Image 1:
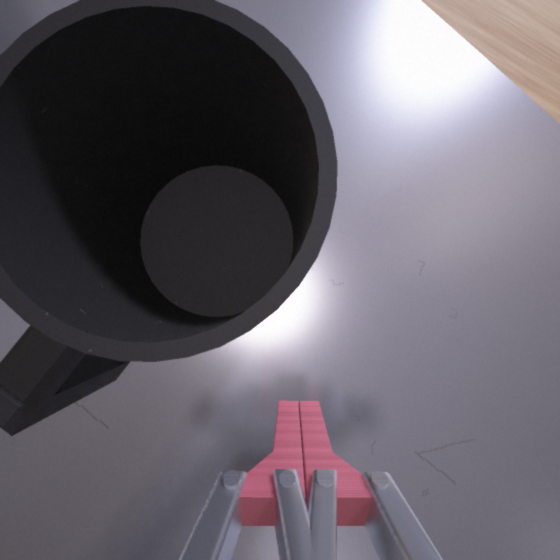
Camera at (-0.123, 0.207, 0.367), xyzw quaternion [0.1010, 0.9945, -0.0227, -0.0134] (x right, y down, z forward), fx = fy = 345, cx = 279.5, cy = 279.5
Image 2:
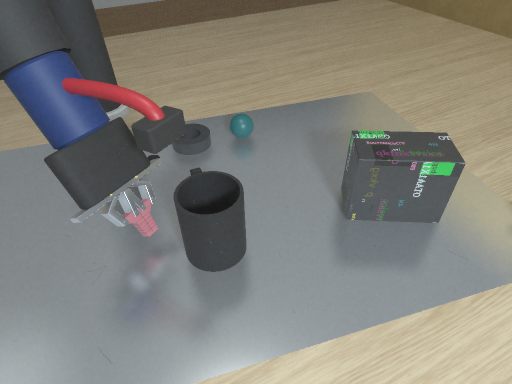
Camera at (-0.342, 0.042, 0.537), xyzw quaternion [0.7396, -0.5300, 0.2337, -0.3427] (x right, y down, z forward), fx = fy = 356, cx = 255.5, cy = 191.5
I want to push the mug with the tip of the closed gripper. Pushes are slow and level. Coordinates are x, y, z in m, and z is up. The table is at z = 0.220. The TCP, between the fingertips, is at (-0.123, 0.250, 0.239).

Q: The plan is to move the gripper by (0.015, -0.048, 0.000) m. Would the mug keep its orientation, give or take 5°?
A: Yes

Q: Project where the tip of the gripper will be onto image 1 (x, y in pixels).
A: (230, 292)

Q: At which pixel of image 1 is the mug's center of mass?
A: (189, 239)

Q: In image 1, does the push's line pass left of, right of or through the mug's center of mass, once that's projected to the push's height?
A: Through it

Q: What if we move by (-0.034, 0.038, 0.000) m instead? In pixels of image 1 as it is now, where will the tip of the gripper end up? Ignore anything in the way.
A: (410, 499)
